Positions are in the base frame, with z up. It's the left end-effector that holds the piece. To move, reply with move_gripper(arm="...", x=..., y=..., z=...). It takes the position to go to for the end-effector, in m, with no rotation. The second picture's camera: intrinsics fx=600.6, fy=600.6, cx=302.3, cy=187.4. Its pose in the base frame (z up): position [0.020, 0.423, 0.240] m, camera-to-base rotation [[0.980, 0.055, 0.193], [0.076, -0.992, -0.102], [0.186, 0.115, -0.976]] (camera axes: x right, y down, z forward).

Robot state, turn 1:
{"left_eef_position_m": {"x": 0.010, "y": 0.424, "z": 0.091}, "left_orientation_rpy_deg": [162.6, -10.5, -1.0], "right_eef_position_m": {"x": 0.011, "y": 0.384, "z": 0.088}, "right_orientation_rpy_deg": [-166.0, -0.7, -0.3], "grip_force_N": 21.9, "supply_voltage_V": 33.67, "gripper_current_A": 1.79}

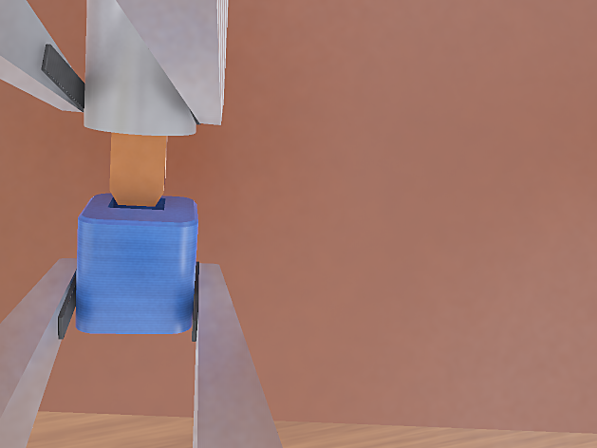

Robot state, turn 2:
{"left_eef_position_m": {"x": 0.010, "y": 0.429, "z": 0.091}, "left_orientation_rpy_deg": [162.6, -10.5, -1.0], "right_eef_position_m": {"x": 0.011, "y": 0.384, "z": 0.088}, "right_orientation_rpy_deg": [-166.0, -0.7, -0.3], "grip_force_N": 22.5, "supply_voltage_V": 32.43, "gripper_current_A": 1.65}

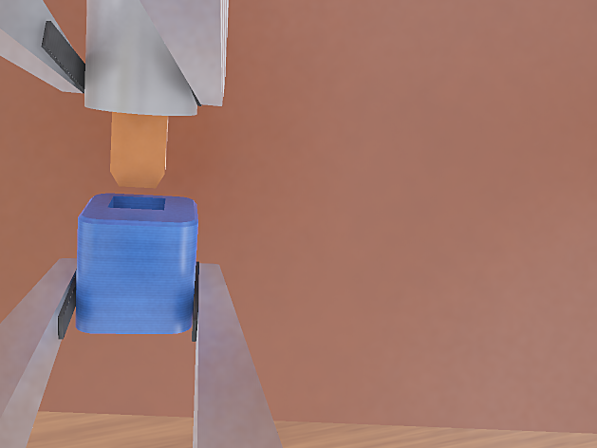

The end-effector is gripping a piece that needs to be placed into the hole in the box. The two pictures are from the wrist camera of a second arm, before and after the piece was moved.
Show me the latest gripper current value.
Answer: 1.65 A
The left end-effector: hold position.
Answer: move_gripper(arm="left", x=0.010, y=0.429, z=0.091)
